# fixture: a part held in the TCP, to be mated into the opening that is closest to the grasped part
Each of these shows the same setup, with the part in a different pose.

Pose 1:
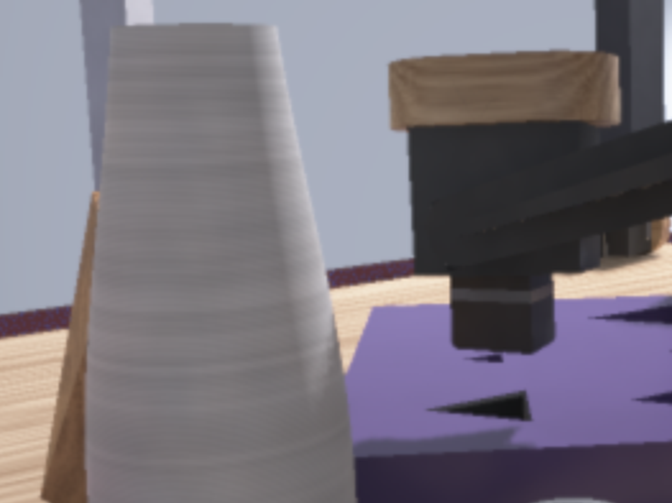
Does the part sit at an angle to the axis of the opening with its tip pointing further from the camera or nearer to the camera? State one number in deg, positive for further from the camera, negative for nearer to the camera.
-6
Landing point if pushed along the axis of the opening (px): (515, 422)

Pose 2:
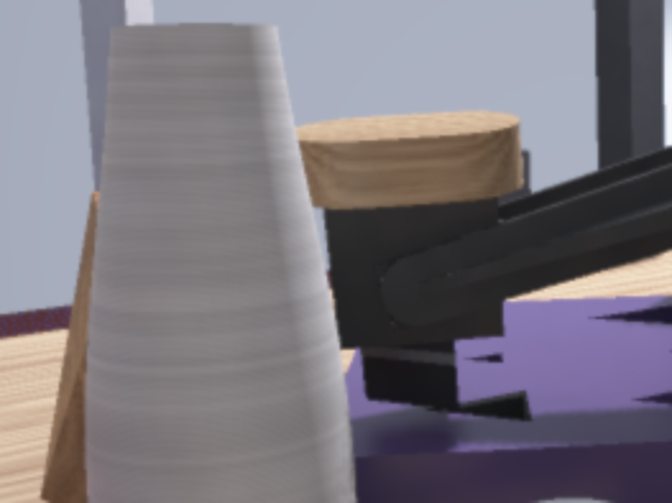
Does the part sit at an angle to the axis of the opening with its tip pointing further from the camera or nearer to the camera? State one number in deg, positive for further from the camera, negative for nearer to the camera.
6
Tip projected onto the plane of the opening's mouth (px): (427, 410)

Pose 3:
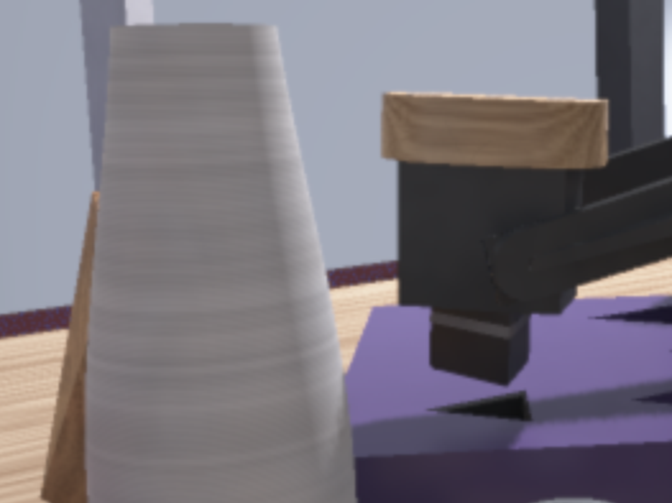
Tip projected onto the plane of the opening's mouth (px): (490, 411)

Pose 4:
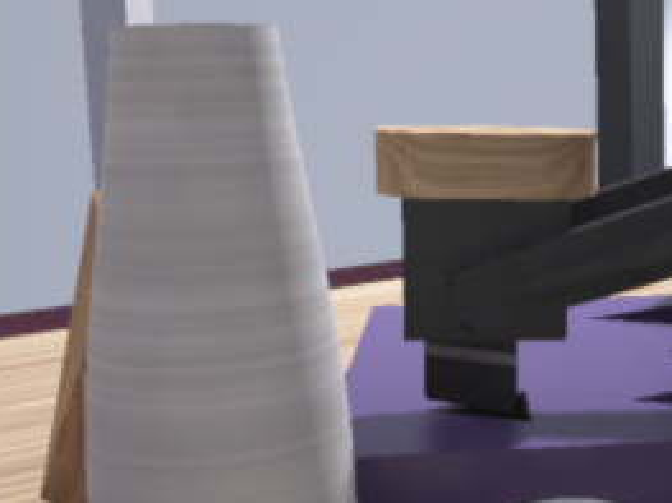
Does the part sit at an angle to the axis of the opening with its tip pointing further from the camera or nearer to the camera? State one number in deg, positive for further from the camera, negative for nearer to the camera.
0
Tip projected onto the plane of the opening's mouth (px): (485, 406)

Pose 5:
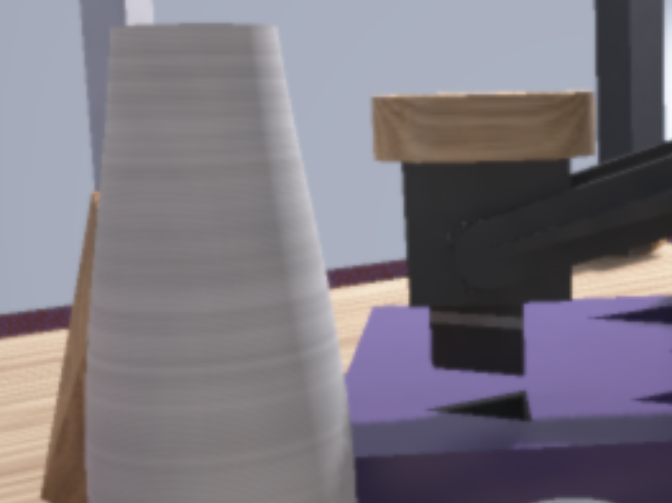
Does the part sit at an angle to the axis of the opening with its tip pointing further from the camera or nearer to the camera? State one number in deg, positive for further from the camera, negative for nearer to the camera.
0
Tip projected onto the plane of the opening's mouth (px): (493, 406)

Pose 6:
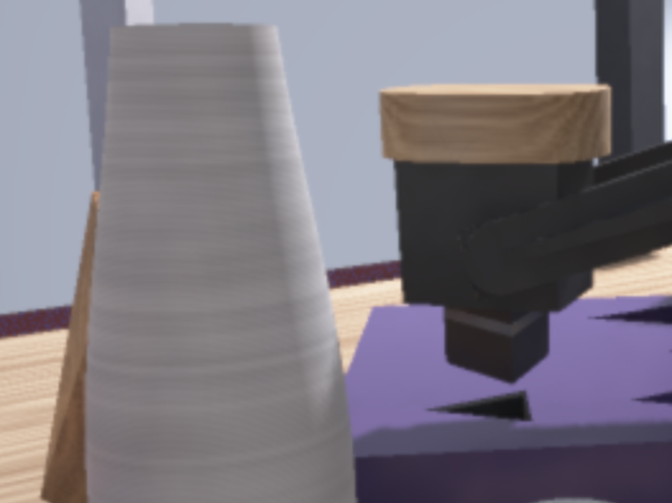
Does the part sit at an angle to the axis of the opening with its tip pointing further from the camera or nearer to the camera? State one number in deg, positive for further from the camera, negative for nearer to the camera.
3
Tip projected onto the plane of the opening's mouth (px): (504, 415)

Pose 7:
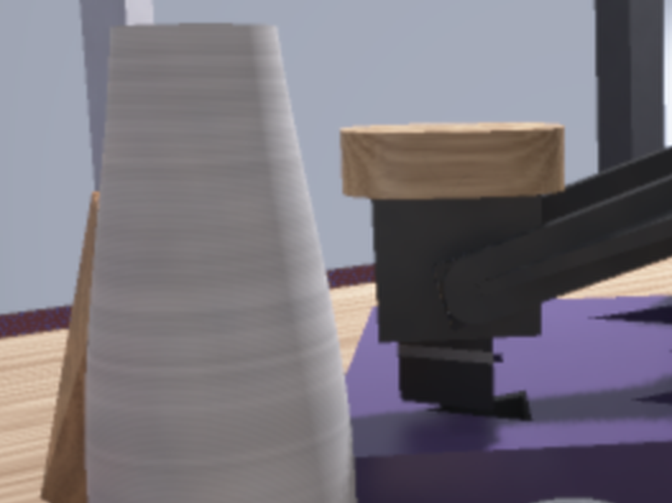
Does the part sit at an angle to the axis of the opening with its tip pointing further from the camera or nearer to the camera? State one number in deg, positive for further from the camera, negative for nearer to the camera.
1
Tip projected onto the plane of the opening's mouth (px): (461, 408)

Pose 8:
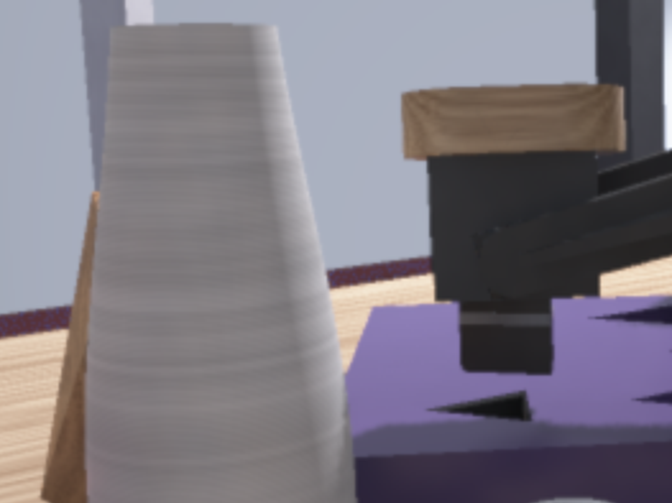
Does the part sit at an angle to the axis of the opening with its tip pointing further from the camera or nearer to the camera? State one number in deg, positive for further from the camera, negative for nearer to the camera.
-6
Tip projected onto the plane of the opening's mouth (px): (524, 413)
